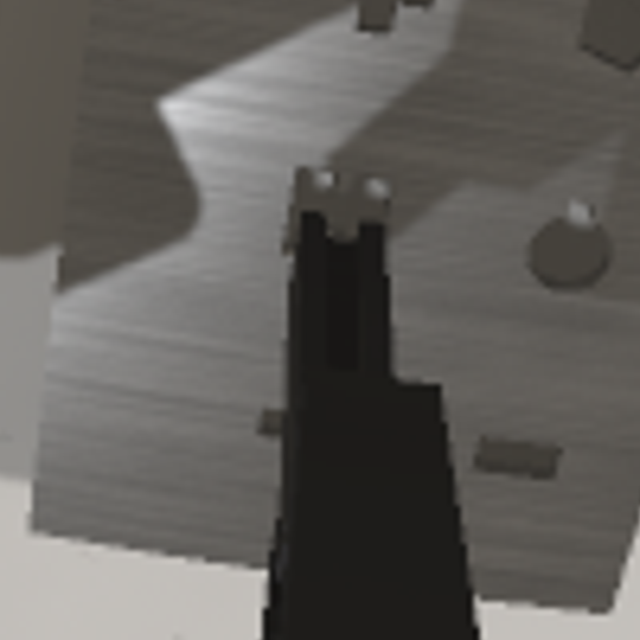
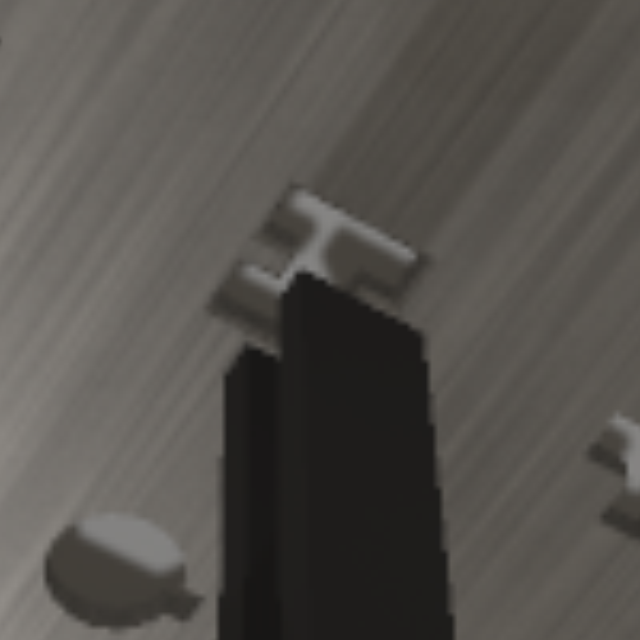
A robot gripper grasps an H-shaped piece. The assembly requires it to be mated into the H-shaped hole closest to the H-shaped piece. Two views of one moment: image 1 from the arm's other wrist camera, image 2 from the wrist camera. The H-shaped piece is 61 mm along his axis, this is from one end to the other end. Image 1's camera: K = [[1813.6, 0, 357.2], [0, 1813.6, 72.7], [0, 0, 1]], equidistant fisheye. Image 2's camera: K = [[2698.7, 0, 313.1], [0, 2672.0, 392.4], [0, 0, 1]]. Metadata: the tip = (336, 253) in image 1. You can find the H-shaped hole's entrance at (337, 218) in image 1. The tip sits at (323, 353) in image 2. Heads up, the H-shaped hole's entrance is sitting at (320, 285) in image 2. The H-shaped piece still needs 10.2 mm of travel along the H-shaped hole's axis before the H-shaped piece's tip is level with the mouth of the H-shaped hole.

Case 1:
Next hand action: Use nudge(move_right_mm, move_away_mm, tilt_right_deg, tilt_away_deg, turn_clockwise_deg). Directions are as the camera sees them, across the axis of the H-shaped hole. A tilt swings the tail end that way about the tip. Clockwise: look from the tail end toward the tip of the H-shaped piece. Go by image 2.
nudge(0.0, 0.0, 0, 0, 0)
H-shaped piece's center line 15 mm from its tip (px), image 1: (337, 311)
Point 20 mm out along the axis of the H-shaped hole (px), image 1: (336, 290)
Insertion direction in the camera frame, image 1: [0.00, -0.36, 0.93]
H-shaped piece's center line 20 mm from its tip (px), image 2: (329, 509)
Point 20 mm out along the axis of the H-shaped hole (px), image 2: (327, 426)
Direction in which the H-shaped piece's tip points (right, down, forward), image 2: [-0.02, -0.52, 0.85]
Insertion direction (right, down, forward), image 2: [-0.02, -0.52, 0.86]
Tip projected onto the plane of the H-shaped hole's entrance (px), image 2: (320, 285)
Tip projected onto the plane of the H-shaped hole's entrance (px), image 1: (337, 218)
